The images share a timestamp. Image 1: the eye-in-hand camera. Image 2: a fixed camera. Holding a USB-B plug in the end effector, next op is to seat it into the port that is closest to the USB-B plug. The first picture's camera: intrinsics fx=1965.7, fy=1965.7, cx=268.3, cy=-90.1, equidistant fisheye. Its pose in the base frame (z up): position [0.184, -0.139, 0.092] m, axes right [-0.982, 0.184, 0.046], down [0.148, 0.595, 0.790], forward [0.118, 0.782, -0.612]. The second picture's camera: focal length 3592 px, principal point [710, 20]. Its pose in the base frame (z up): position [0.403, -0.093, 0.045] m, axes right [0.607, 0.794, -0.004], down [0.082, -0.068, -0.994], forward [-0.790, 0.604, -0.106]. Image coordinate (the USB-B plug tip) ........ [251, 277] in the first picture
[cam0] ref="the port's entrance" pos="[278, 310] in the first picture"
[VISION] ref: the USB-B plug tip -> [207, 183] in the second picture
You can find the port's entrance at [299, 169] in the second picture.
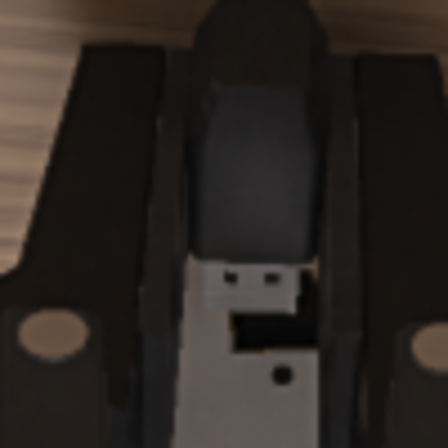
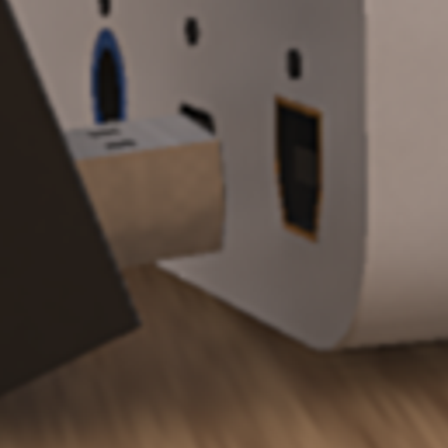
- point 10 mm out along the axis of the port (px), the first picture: [282, 260]
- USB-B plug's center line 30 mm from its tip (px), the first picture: [260, 71]
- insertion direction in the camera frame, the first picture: [-0.02, 0.61, 0.79]
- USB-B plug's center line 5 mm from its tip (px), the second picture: [128, 195]
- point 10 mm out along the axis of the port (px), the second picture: [144, 180]
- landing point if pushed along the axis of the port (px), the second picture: [313, 175]
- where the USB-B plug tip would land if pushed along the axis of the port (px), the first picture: [249, 311]

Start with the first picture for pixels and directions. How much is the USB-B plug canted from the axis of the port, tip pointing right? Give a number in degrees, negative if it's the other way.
0

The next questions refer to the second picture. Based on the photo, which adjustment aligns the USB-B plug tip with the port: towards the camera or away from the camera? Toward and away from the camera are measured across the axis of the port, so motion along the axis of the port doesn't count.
away

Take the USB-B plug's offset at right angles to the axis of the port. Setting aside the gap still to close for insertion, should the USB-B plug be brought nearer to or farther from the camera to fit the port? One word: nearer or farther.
farther

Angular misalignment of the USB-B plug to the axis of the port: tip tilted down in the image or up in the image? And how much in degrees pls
up, 4°

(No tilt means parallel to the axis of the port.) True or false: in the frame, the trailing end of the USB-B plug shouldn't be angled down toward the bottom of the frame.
True
